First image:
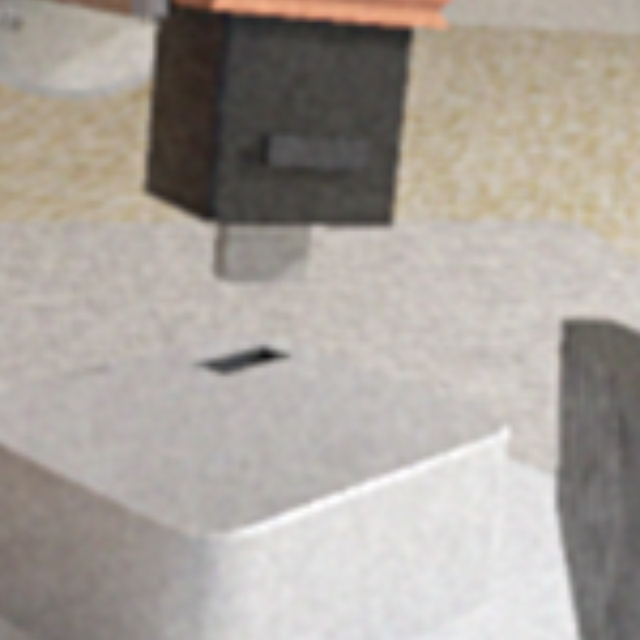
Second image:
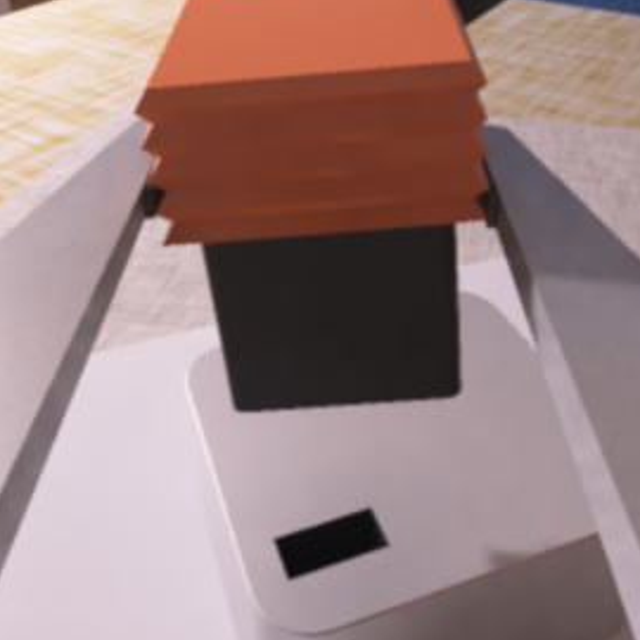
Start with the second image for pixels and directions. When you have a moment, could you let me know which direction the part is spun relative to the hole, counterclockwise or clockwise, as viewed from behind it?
Clockwise

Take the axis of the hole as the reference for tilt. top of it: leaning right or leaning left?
left

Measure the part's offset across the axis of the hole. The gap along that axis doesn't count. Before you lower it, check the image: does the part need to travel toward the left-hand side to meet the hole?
Yes

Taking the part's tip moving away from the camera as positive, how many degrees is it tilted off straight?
3°

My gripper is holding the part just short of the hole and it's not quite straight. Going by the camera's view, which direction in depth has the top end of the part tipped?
Toward the camera

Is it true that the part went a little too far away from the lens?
Yes

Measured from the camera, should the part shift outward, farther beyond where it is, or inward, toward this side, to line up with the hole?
Inward
